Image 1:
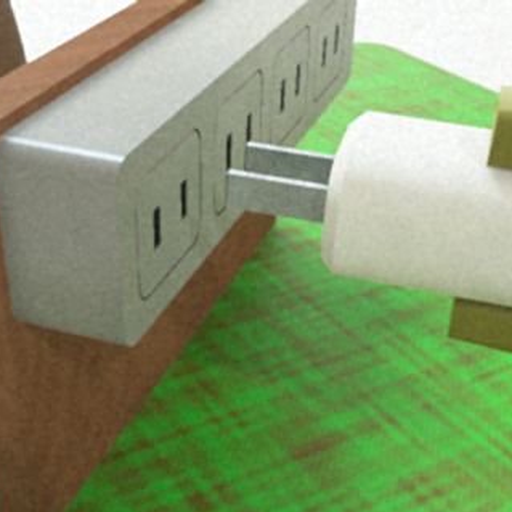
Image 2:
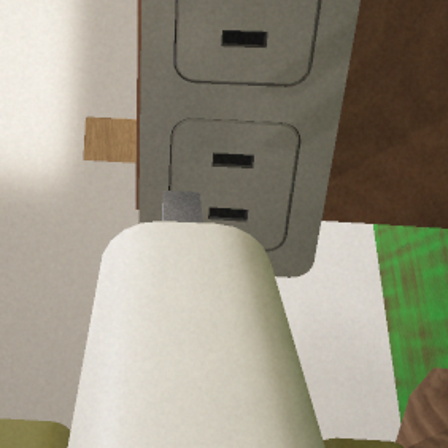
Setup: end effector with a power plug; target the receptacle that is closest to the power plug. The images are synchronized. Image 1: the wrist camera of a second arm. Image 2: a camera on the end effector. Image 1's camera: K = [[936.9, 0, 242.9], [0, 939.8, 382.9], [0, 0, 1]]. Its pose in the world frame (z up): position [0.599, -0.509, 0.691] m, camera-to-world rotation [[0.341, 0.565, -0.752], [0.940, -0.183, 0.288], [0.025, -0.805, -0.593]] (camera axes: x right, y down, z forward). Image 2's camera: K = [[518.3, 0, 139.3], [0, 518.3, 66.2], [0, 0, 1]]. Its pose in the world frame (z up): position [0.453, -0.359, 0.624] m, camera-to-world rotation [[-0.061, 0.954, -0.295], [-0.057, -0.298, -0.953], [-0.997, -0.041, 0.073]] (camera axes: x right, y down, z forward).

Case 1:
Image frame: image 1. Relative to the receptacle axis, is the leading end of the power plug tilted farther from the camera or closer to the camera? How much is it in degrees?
closer, 5°
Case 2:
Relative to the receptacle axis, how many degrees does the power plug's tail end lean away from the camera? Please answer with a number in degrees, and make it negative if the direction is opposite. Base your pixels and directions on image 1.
5
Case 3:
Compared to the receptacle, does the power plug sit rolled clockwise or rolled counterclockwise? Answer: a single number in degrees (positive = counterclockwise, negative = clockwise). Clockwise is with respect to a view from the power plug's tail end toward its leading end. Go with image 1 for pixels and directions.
0
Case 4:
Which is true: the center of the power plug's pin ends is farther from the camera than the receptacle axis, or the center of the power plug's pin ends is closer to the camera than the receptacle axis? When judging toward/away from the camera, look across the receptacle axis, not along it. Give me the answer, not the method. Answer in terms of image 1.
closer
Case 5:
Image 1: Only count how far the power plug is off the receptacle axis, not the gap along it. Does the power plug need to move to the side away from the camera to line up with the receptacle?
Yes
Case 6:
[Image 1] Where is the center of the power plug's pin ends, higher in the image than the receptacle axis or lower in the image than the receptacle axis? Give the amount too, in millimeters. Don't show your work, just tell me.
higher, 9.0 mm
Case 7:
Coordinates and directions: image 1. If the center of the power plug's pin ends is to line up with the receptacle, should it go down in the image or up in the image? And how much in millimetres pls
down, 9.0 mm
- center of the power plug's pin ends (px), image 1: [235, 173]
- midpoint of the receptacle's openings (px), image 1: [171, 213]
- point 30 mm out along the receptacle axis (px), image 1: [325, 242]
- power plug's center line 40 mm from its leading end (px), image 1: [462, 210]
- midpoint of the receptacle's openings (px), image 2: [230, 188]
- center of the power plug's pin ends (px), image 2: [179, 225]
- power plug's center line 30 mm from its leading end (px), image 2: [185, 372]
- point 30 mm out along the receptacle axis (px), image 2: [247, 311]
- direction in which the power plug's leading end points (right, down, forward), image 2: [0.05, -0.30, 0.95]
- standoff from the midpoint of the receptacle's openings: 12.6 mm
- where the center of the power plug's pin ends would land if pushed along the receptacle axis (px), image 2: [180, 183]
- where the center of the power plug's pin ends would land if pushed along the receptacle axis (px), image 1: [170, 162]
